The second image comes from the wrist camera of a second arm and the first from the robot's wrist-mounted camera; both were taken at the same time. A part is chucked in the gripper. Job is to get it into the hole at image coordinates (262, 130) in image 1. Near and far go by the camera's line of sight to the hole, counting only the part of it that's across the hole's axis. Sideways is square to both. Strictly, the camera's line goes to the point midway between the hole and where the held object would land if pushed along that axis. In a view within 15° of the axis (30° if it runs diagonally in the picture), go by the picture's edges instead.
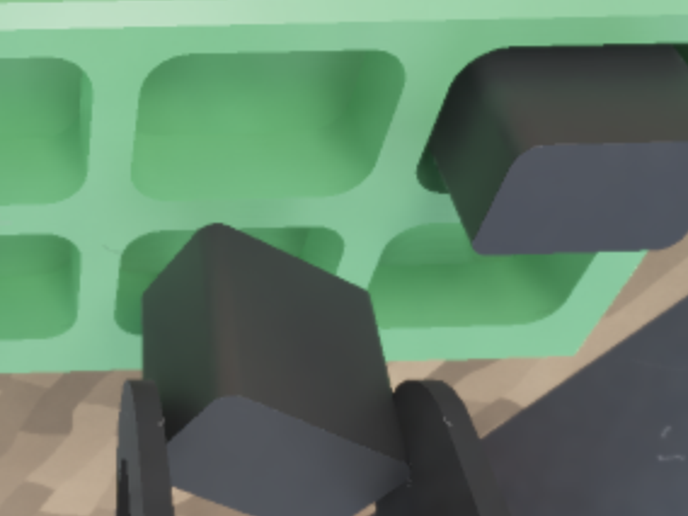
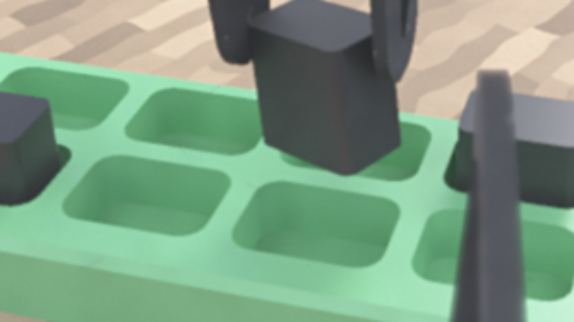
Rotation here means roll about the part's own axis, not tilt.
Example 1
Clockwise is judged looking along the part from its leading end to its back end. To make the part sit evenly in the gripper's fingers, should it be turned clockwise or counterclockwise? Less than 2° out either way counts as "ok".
clockwise
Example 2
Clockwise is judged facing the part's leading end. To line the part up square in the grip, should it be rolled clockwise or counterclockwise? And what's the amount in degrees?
27.1° clockwise
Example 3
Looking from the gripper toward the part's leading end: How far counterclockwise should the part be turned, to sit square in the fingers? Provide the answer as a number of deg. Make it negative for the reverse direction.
27.1
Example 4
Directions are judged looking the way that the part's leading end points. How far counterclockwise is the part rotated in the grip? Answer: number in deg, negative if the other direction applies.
-27.1
